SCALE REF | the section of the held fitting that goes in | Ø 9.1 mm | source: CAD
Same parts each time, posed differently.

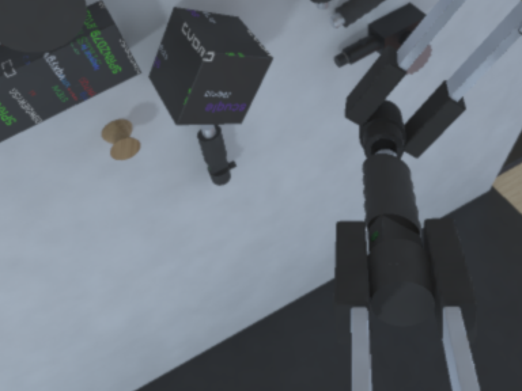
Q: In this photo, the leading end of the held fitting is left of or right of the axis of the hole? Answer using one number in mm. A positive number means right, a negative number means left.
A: 0
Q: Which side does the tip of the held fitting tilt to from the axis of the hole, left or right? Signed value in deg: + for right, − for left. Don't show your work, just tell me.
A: 0
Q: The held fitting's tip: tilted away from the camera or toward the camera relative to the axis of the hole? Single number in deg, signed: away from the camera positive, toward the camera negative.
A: 0
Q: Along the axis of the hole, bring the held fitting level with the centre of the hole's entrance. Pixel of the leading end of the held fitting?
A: (384, 150)
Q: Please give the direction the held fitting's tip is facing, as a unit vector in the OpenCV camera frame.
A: [0.08, -0.44, 0.89]

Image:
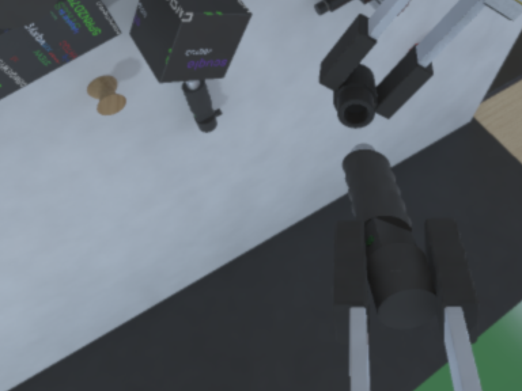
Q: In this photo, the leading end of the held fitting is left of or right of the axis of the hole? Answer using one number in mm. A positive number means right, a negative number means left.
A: +1
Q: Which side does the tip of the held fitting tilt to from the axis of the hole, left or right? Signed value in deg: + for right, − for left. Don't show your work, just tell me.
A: -8
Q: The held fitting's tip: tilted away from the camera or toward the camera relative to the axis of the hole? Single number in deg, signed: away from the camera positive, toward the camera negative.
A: +3
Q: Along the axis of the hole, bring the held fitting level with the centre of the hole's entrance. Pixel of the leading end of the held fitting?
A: (359, 116)
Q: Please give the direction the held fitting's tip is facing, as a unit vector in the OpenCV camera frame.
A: [-0.08, -0.51, 0.86]

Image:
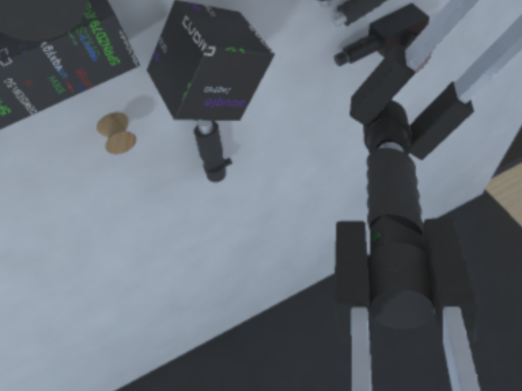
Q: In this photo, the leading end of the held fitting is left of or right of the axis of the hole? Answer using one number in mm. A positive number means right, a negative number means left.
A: 0
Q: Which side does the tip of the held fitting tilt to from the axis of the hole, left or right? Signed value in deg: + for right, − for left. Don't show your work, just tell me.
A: +2
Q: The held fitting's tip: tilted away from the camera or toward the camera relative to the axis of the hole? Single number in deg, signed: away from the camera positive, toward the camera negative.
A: -5
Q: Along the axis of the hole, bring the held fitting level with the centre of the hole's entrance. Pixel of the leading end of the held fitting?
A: (389, 147)
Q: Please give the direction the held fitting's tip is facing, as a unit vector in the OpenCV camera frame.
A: [0.11, -0.52, 0.85]
